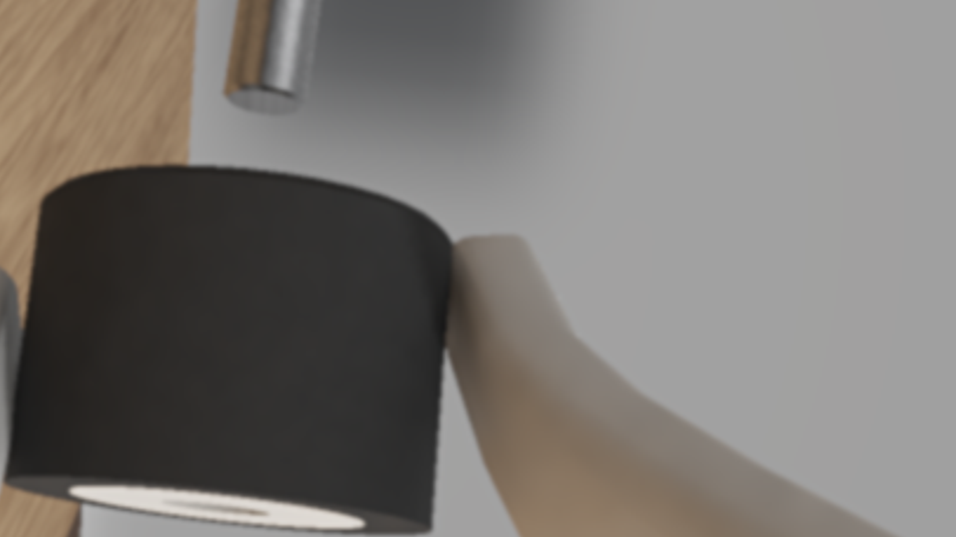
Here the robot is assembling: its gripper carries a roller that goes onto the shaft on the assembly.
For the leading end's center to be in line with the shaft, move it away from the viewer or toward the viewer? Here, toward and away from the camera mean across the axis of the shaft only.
away
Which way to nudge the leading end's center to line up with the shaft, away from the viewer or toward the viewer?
away
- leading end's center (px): (245, 220)
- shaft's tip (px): (263, 103)
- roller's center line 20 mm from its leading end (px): (217, 496)
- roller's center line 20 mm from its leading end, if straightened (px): (203, 494)
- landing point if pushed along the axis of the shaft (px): (267, 77)
